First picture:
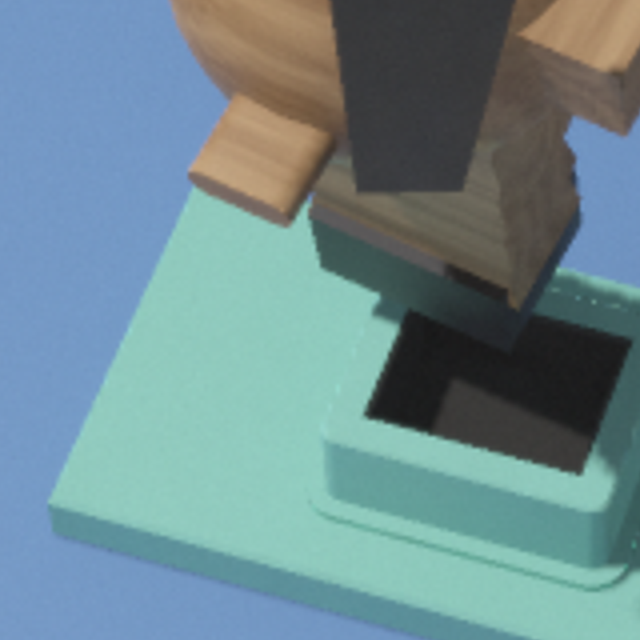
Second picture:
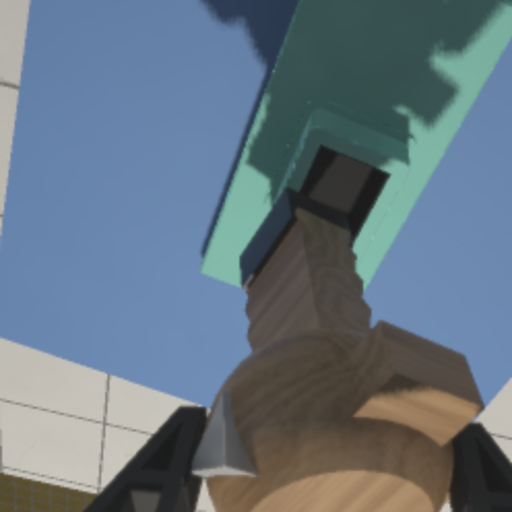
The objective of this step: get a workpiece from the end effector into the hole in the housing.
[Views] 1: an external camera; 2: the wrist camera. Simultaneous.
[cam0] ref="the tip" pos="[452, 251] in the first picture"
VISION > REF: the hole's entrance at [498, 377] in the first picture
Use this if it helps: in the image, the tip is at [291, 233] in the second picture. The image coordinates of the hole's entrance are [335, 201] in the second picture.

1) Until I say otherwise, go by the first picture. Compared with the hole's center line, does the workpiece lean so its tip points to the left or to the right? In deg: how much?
right, 4°
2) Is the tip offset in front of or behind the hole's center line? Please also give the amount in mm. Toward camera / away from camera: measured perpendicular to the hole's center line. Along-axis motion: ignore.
behind, 9.9 mm
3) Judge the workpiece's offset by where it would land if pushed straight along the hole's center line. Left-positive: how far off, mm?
4.6 mm
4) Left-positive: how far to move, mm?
-4.6 mm
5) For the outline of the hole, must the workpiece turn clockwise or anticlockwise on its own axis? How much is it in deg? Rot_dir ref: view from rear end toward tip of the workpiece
anticlockwise, 10°
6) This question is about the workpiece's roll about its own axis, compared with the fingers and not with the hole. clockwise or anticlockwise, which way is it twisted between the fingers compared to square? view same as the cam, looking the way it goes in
clockwise
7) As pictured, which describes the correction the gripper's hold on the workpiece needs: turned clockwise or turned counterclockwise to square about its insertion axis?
It needs to be turned counterclockwise.
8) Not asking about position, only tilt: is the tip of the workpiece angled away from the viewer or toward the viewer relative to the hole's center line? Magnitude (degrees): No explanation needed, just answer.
away, 10°
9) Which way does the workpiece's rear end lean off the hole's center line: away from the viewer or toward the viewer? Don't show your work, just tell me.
toward
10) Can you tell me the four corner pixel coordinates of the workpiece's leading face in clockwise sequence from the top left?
[399, 151], [576, 230], [506, 352], [328, 272]
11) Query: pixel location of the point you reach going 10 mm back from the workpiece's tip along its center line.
[444, 208]
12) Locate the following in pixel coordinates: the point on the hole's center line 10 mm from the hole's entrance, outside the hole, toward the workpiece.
[498, 322]
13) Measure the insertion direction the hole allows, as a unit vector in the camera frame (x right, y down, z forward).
[0.02, 0.53, 0.85]
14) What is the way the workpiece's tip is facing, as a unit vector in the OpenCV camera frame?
[0.08, 0.37, 0.93]
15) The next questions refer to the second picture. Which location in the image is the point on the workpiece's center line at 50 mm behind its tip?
[315, 386]
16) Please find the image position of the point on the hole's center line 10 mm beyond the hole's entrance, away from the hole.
[333, 221]
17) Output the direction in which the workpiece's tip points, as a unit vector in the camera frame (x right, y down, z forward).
[-0.08, -0.69, 0.72]
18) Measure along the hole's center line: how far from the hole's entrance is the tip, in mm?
9.1 mm
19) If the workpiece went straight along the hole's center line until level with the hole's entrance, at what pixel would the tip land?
[294, 215]
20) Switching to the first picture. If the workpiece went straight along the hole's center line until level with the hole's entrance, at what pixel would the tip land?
[453, 302]
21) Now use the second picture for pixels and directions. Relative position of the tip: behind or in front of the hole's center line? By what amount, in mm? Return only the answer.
behind, 5.1 mm
